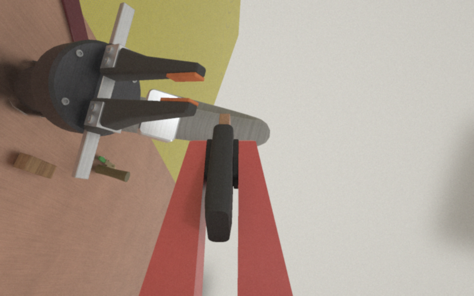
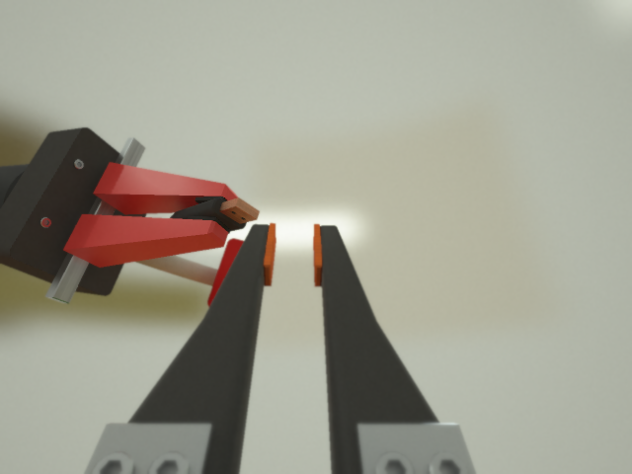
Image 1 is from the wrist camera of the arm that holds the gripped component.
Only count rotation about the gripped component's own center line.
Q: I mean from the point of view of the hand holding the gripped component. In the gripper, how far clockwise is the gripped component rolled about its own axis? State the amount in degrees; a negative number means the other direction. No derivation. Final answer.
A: 0
